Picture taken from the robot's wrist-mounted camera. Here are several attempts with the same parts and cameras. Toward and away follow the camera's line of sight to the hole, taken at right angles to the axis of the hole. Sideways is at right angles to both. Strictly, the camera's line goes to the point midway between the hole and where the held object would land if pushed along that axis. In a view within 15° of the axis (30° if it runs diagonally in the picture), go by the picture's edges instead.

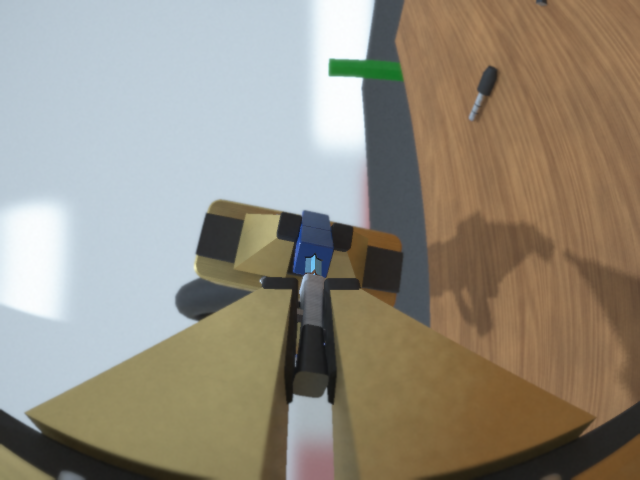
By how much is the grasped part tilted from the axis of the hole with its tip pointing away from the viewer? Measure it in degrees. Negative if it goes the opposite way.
+0.1
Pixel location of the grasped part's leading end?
(313, 261)
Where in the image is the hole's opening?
(313, 261)
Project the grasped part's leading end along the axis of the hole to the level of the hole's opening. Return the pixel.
(313, 248)

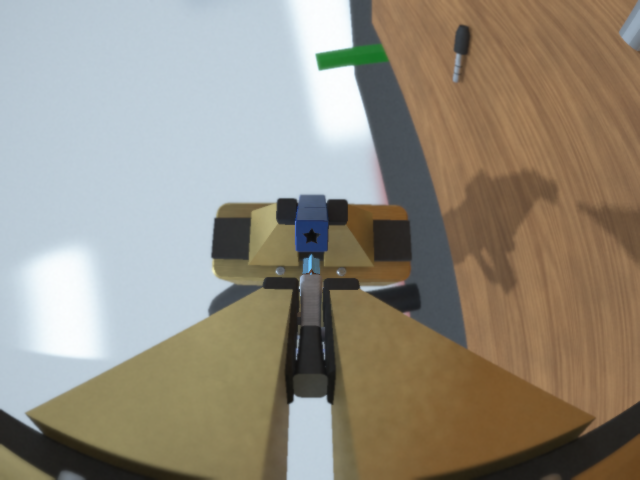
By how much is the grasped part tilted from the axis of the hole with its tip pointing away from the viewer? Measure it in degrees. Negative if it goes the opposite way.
0.0
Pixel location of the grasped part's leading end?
(311, 260)
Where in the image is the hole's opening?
(311, 236)
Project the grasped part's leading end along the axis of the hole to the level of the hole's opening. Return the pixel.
(311, 236)

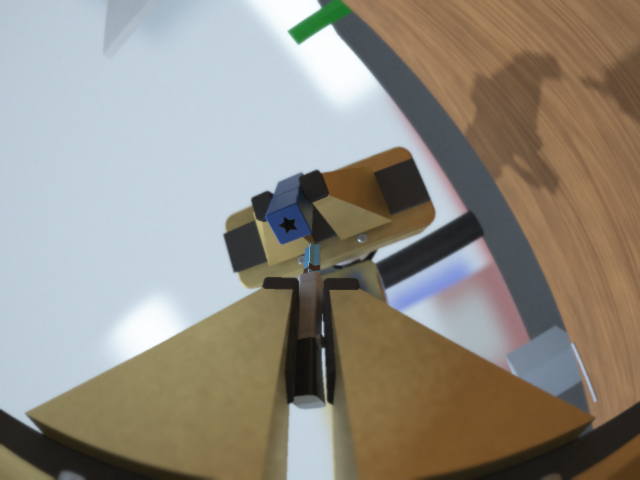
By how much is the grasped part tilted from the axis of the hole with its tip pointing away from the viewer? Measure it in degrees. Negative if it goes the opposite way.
-8.2
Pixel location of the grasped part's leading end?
(313, 248)
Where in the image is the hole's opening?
(288, 224)
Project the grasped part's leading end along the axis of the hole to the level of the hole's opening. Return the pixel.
(314, 229)

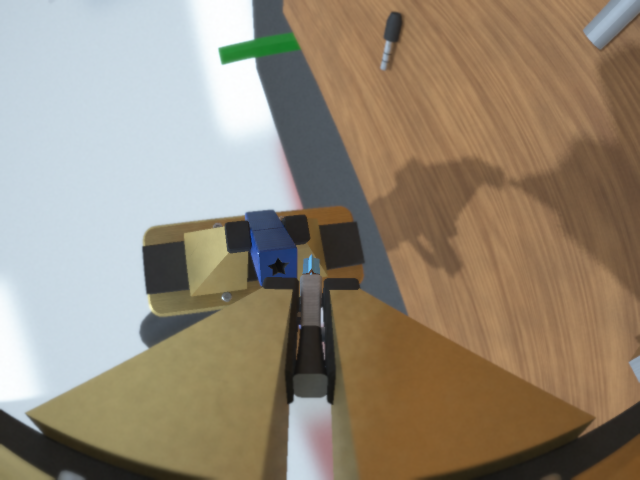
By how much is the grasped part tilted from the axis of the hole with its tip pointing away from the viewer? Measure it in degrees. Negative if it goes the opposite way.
+8.8
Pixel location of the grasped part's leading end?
(311, 260)
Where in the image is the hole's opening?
(278, 267)
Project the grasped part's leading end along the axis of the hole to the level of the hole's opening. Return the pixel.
(310, 259)

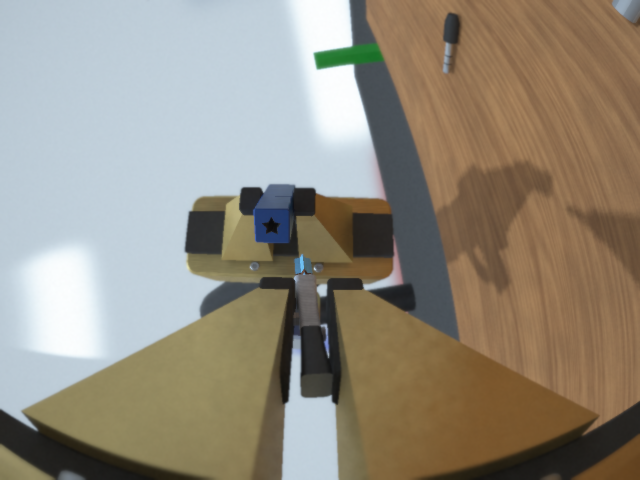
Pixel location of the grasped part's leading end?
(302, 260)
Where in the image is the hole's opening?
(271, 226)
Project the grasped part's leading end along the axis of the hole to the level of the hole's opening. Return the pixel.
(303, 244)

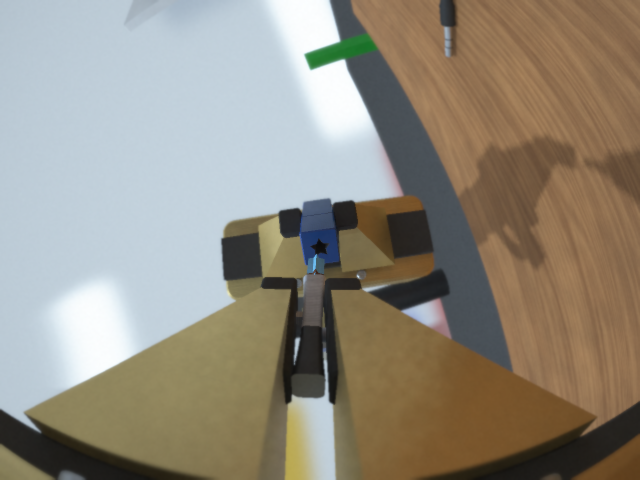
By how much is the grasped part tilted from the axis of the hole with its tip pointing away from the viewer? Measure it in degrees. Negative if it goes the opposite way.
-0.1
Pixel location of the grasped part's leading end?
(316, 260)
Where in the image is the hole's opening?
(320, 247)
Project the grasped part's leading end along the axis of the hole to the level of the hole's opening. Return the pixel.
(316, 249)

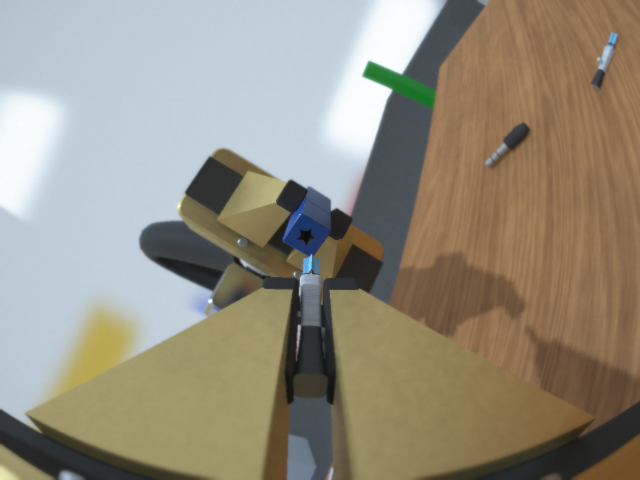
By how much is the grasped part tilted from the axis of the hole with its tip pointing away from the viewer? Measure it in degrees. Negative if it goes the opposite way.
+1.4
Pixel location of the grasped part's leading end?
(311, 260)
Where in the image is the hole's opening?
(306, 236)
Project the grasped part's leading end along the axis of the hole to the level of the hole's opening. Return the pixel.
(313, 245)

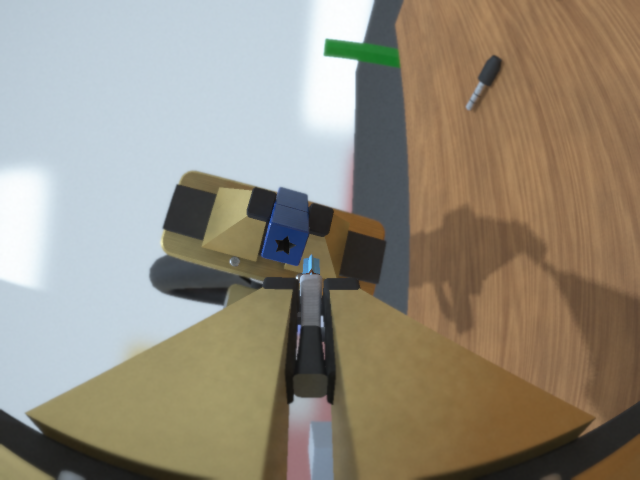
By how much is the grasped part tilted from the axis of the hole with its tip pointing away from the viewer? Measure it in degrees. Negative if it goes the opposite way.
+3.3
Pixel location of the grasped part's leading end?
(311, 260)
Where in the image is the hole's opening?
(284, 245)
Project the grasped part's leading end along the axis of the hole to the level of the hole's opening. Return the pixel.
(311, 260)
